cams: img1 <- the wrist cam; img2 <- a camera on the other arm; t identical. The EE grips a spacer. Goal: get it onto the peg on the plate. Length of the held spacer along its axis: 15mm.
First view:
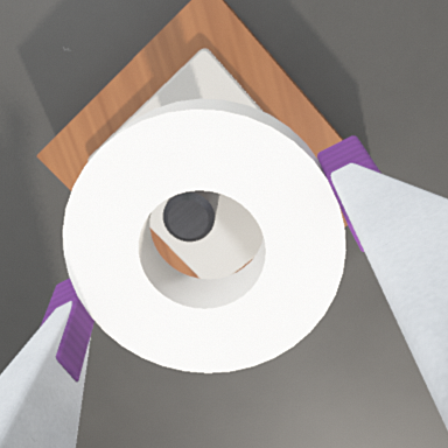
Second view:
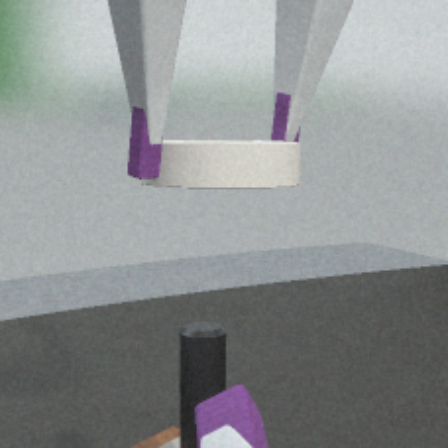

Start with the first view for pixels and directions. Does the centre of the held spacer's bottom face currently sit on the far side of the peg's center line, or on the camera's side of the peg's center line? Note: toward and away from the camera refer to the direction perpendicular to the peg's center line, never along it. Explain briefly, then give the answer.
The first view: leading end at (206, 226), peg at (188, 219)
The second view: leading end at (219, 182), peg at (202, 326)
Let g be the gap along the axis, d the offset away from the first view's camera, and s the offset to the right in the first view
s ≈ 5.5 mm
In the first view it looks 0.3 mm out along the axis: 0.35 g + 0.94 d - 0.04 s = 0.3
In the second view it looks 54.1 mm out along the axis: 0.97 g - 0.25 d - 0.01 s = 54.1
Solving: g = 51.1 mm, d = -18.5 mm
Final answer: Camera's side

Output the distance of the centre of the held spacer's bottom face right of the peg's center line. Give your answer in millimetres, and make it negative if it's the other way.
5.5
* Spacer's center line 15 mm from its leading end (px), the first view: (201, 251)
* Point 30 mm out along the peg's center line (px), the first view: (176, 254)
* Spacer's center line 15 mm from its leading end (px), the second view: (219, 142)
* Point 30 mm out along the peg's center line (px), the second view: (202, 245)
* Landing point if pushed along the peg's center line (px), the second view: (219, 314)
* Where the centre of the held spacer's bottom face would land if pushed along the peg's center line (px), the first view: (218, 171)

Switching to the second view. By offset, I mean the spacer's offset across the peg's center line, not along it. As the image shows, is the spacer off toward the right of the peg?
Yes

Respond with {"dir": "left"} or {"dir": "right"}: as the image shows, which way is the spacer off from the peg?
{"dir": "right"}
